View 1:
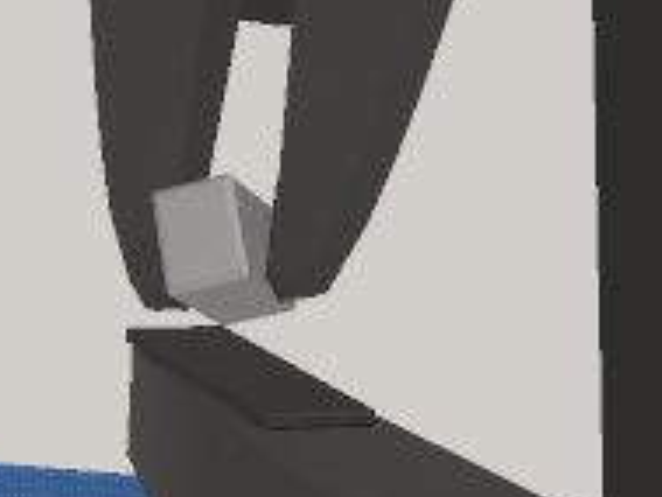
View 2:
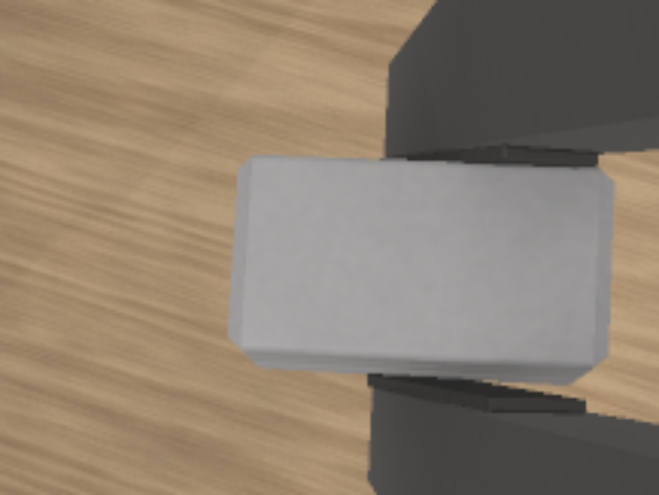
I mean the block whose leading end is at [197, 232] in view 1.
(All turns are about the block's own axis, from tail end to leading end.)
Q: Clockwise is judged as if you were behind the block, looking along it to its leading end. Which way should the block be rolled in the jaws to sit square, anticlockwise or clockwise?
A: Anticlockwise
